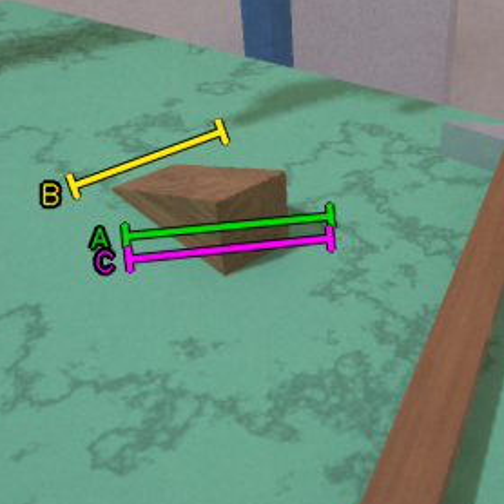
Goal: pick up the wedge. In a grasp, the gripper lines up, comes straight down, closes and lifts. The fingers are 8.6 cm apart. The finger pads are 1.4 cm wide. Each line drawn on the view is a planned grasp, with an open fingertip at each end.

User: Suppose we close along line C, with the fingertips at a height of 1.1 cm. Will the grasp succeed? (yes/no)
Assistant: no
